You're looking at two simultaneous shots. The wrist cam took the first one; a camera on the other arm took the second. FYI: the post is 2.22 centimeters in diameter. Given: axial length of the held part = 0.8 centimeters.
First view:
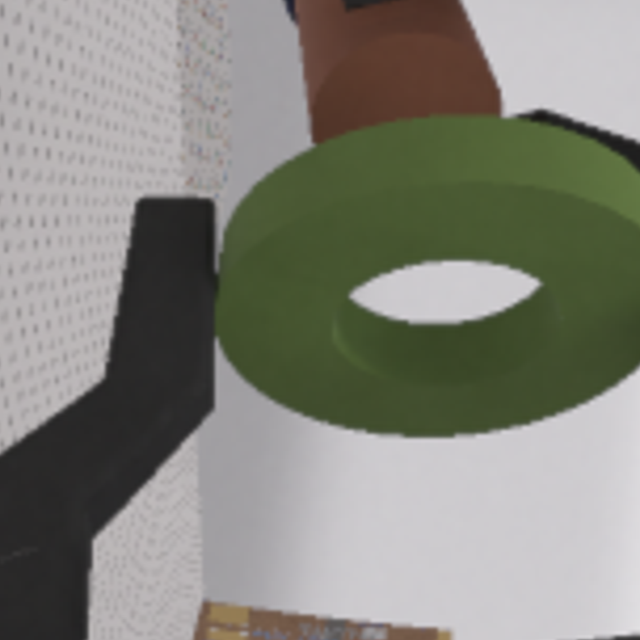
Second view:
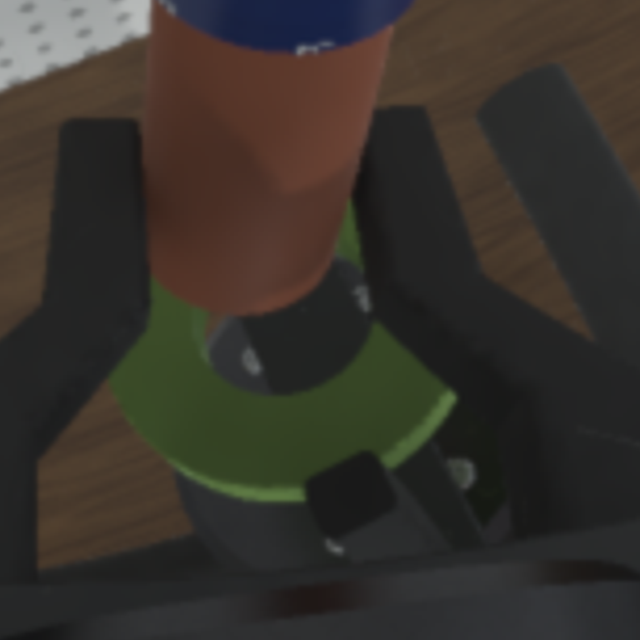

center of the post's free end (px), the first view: (407, 120)
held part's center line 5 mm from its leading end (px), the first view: (445, 301)
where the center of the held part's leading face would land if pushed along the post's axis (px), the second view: (303, 224)
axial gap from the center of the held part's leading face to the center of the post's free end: 18.6 mm
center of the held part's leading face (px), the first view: (444, 262)
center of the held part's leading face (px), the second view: (283, 307)
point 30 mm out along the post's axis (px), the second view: (213, 355)
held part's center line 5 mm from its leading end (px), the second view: (289, 319)
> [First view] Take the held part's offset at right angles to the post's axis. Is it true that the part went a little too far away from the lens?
Yes
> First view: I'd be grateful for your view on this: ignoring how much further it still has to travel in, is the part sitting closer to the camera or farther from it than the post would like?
farther
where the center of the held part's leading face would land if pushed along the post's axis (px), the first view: (420, 174)
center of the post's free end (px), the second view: (236, 229)
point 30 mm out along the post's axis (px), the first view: (446, 267)
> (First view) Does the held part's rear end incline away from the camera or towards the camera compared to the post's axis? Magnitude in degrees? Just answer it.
away, 17°
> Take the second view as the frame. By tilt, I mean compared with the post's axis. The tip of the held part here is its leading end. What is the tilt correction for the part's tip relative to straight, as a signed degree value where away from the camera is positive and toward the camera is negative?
+14°
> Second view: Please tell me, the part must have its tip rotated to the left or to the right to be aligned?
To the right.
